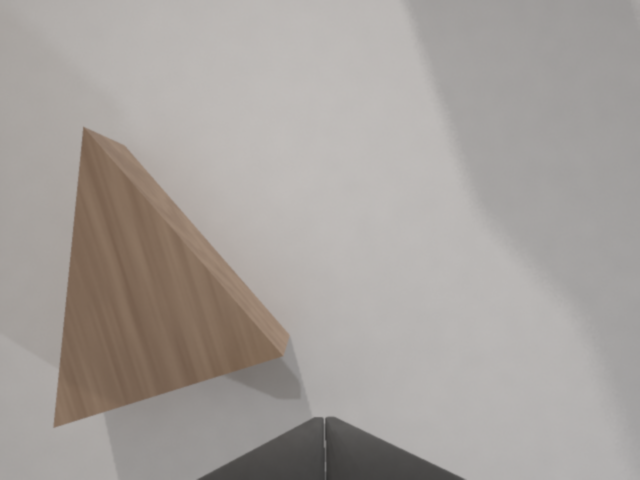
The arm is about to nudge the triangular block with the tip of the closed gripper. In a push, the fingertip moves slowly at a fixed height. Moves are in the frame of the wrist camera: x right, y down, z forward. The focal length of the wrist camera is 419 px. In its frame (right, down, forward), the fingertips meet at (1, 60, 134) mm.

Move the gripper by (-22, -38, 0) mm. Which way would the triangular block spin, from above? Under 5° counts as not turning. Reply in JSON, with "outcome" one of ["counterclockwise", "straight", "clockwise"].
{"outcome": "counterclockwise"}
